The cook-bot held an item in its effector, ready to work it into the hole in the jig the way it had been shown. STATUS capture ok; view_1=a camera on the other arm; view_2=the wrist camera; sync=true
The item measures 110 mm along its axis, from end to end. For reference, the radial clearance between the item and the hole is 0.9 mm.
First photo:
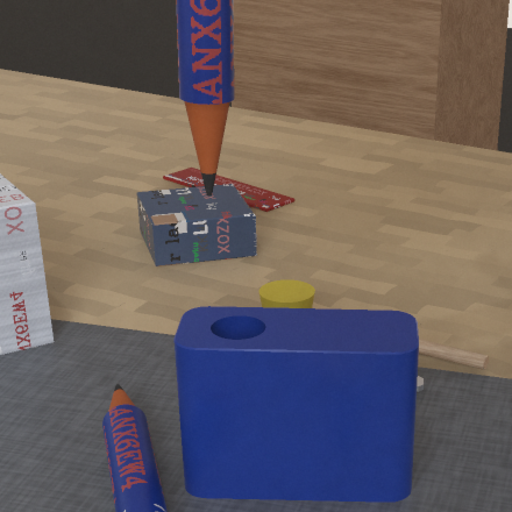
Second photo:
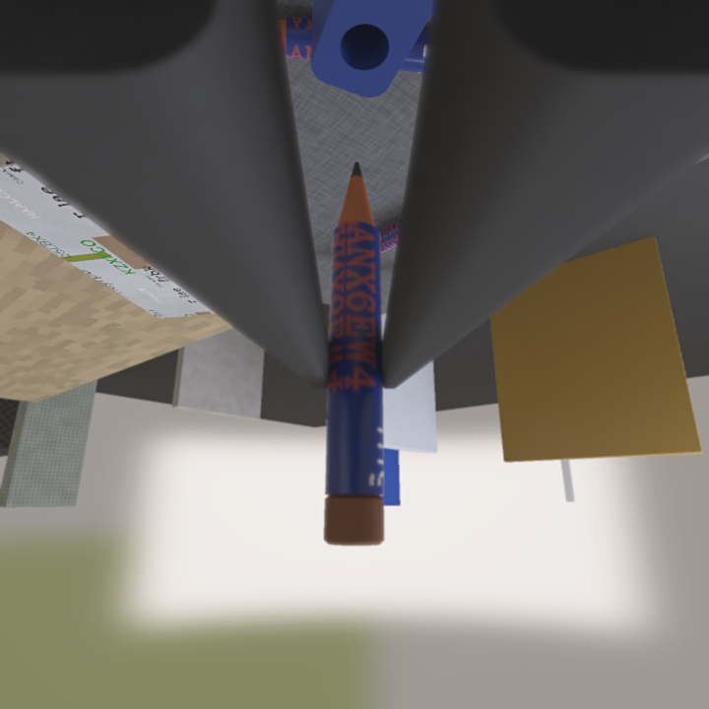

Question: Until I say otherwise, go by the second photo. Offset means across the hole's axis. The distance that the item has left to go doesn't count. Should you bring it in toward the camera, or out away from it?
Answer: In toward the camera
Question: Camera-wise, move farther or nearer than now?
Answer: Nearer
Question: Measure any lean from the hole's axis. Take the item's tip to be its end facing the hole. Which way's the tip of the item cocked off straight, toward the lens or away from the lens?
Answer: Away
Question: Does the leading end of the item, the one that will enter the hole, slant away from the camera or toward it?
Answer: away
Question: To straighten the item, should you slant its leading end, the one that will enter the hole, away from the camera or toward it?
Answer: toward
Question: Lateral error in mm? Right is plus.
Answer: -2.7 mm
